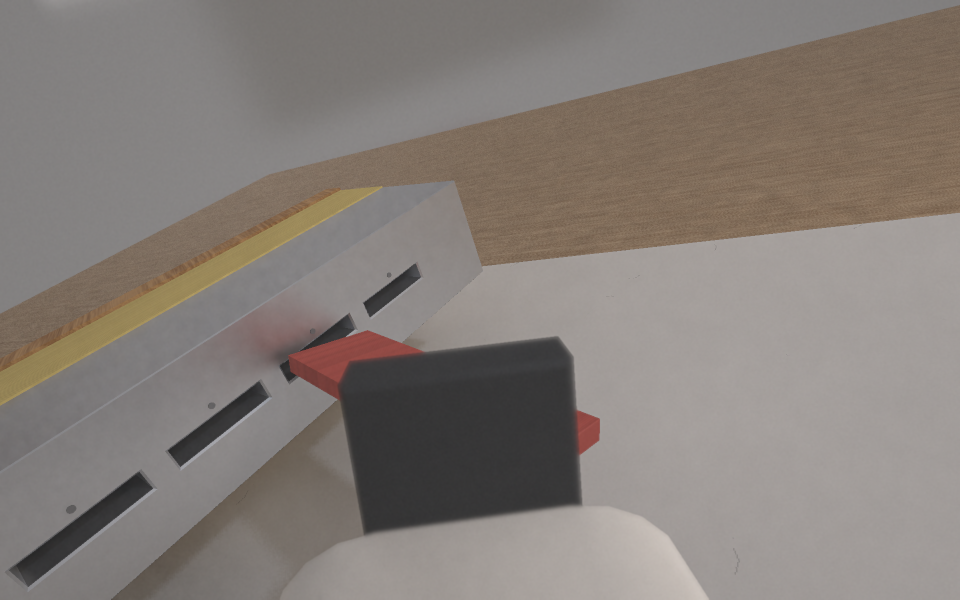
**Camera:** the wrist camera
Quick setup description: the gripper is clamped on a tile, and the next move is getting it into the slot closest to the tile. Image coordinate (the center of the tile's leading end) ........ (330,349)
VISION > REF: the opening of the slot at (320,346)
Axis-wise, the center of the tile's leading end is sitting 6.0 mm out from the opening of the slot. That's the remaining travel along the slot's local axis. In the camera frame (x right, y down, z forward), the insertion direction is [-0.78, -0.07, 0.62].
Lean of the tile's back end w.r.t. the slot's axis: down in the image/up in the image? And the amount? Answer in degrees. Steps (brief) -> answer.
Tip at (330,349)
10 mm back along its center line: (346,356)
If it were straight, that would be at (348,353)
The difference has a component of 3.7 px down in the image
At about 3.04 px/mm, that's 3.7 / 3.04 = 1.2 mm
Its back end leans asin(1.2 / 10) = 7° that way, so its tip points up in the image
Answer: Down, 7 deg

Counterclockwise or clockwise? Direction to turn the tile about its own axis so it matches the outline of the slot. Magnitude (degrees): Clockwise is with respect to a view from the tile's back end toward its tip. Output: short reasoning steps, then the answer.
Across its tip, its midline runs from (329,341) to (332,357)
Matched to the slot, that would run from (327,343) to (334,356)
So it's rolled about 18° clockwise
Answer: Counterclockwise, 18 deg

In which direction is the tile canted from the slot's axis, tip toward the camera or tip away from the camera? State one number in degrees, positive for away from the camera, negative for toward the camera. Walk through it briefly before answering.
If it were straight, the tile would be seen about 36° from end-on
It's seen about 33° from end-on
Its back end leans 36 - 33 = 3° toward the camera, so its tip points away from the camera
Answer: 3
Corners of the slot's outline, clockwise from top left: (280,366), (348,314), (356,329), (289,381)
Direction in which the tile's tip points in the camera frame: [-0.71, -0.17, 0.68]
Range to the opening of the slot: 19.1 cm
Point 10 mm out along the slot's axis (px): (337,350)
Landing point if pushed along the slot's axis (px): (320,347)
